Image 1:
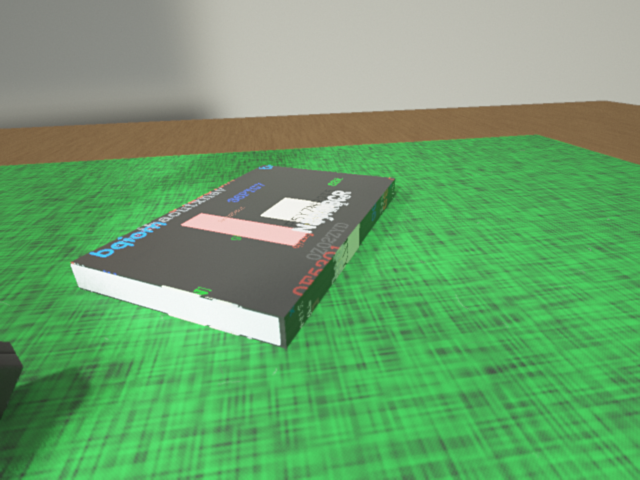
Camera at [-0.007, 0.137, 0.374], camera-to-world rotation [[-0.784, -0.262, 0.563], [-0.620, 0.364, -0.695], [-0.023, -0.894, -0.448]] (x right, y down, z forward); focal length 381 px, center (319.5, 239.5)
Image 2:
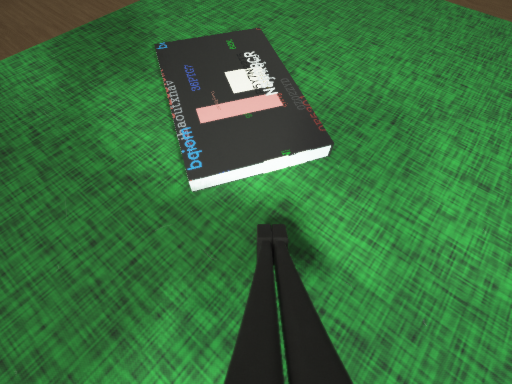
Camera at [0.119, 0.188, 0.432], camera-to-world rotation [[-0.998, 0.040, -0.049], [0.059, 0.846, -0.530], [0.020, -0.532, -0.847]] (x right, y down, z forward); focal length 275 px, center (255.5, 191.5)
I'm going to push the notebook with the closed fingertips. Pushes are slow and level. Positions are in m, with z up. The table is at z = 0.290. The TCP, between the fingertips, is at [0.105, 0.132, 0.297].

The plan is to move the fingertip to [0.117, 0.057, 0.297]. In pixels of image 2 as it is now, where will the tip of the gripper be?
[243, 132]

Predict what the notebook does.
It slides along with almost no turn.

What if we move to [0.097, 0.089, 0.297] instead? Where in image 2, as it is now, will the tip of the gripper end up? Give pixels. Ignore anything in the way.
[277, 171]

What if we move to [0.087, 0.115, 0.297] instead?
[300, 206]

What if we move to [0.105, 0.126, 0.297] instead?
[269, 226]
